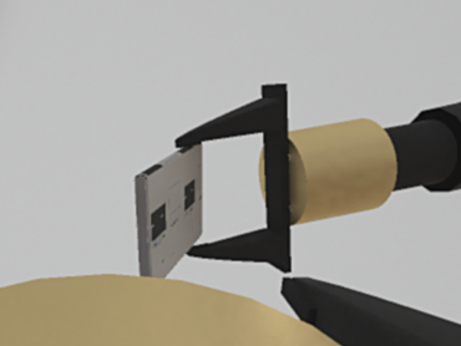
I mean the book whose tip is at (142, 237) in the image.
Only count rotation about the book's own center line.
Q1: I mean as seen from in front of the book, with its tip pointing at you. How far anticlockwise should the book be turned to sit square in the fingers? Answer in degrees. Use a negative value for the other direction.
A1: +4

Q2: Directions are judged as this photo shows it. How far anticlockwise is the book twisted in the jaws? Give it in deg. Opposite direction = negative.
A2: -4
